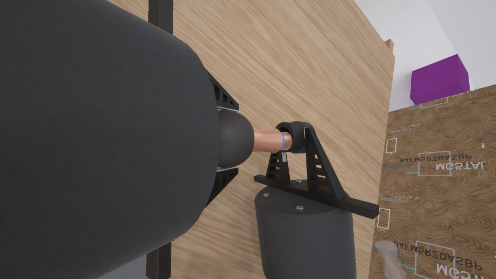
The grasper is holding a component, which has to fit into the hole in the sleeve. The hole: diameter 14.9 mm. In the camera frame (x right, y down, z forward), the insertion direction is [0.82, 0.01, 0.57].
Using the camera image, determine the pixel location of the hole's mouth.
(282, 137)
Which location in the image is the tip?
(285, 141)
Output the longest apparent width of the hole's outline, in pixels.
20 px
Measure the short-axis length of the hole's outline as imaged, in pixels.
15 px
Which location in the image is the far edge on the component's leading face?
(280, 141)
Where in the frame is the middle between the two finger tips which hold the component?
(236, 139)
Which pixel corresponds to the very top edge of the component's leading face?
(286, 132)
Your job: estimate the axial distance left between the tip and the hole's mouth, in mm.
1.5 mm
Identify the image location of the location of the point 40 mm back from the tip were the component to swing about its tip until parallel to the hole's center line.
(238, 141)
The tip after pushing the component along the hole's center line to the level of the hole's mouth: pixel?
(287, 141)
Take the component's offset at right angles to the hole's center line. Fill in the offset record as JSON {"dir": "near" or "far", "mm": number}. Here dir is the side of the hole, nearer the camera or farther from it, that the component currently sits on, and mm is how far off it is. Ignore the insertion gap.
{"dir": "near", "mm": 4.6}
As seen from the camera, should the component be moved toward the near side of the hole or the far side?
far
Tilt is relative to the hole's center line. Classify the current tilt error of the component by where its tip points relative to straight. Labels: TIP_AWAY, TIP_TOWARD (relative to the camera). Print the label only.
TIP_TOWARD
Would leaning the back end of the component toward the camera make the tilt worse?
No
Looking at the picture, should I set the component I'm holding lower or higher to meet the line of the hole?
higher
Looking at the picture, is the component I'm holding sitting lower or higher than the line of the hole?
lower
